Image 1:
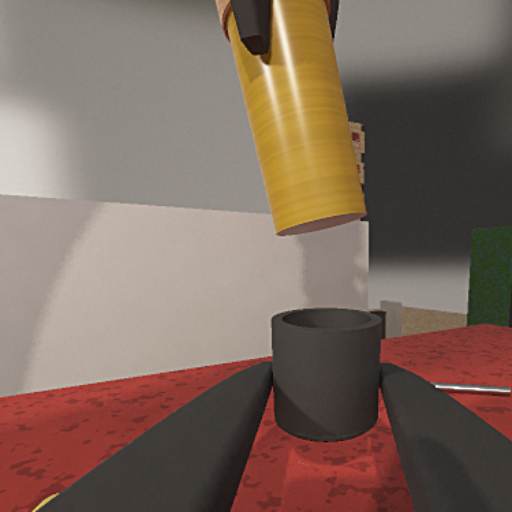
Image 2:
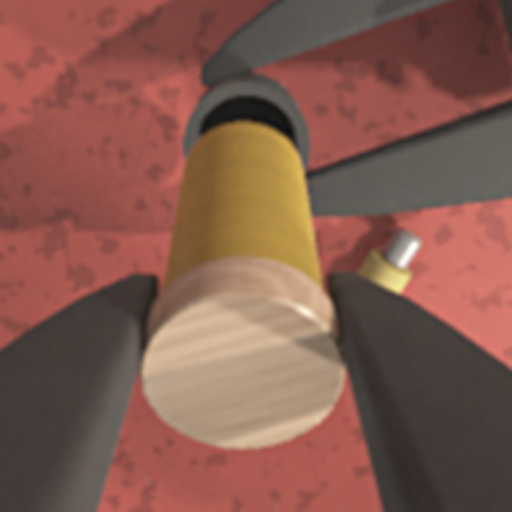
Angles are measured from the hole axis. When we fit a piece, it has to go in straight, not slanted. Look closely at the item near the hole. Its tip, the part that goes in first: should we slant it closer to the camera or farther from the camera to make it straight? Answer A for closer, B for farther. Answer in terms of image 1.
B
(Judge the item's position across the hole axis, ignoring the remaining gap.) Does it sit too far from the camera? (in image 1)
Yes.
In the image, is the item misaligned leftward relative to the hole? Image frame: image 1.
Yes
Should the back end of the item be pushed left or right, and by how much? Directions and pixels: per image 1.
Right, 13°
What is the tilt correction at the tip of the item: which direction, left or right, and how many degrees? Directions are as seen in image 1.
Left, 13°
